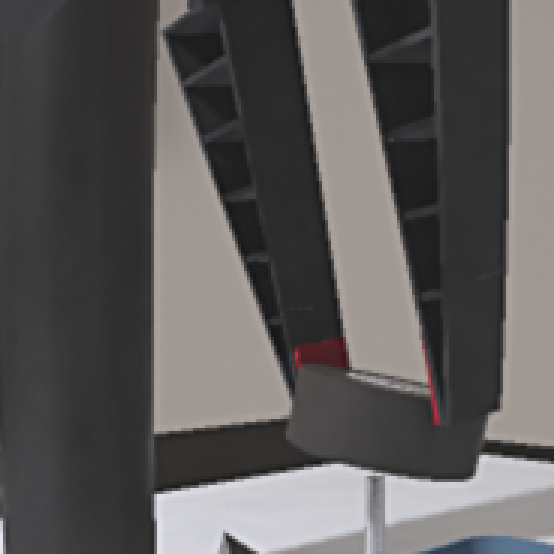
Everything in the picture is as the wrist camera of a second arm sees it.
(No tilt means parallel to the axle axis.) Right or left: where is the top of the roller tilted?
right
